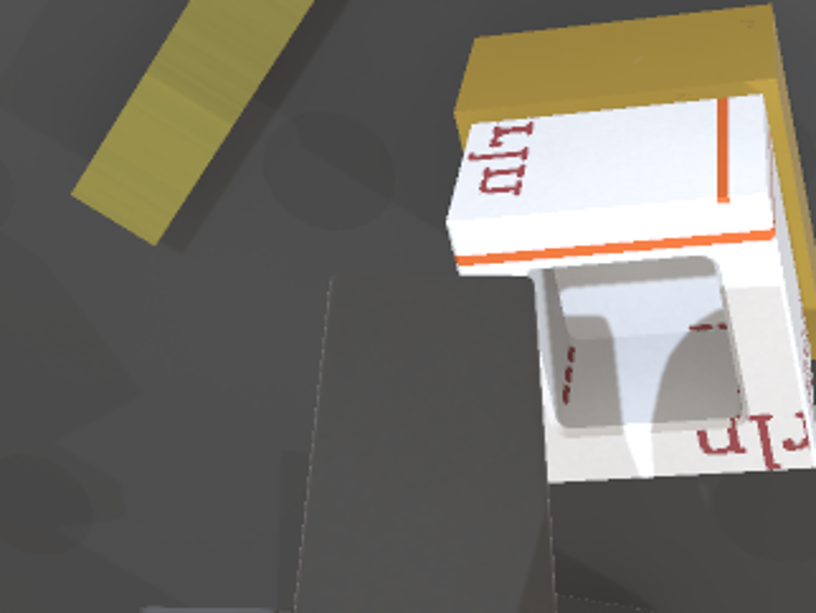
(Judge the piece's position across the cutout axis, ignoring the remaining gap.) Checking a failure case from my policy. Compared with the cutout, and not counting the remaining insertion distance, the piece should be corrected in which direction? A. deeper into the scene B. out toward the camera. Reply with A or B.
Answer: A
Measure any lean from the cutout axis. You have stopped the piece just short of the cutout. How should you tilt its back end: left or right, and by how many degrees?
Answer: Left, 9.2°
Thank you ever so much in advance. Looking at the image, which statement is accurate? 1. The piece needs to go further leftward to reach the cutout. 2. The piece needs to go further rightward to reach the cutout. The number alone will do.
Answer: 2
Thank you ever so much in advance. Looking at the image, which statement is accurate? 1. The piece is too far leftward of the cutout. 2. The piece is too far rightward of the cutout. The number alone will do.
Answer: 1
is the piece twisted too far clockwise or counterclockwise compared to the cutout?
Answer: clockwise
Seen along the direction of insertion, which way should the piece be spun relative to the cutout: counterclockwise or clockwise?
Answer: It should be spun counterclockwise.
